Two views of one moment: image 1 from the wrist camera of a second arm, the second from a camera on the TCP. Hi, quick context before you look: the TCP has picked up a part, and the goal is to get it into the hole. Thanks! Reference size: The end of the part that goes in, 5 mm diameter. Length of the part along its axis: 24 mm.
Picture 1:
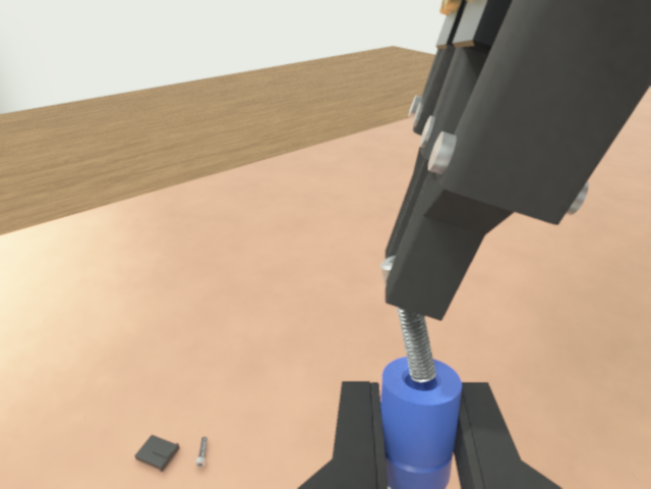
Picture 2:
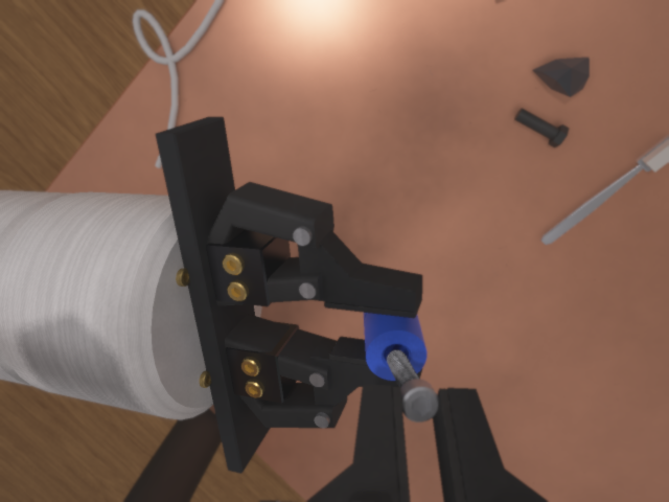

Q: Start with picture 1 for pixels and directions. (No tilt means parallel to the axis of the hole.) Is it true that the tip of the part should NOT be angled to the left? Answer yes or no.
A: no

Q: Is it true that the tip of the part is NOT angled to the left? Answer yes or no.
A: yes

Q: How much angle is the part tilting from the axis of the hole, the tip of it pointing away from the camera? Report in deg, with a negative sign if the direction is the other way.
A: -4
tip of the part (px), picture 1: (423,375)
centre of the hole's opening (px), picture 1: (421,378)
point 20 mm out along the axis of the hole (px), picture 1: (429,285)
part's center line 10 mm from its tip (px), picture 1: (414,328)
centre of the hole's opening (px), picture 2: (396,356)
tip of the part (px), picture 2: (396,359)
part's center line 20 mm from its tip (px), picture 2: (416,397)
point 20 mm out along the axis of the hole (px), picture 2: (405,412)
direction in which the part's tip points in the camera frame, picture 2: [-0.09, -0.18, 0.98]
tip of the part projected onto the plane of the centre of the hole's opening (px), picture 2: (396,357)
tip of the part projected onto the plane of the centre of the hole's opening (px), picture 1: (423,378)

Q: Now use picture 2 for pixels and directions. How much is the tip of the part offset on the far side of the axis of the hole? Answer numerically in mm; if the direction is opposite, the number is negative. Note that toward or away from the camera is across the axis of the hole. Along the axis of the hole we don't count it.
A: 0.3

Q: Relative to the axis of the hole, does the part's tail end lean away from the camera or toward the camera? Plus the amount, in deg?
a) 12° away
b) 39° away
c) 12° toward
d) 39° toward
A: c

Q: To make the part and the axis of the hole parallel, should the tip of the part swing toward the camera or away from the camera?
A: toward
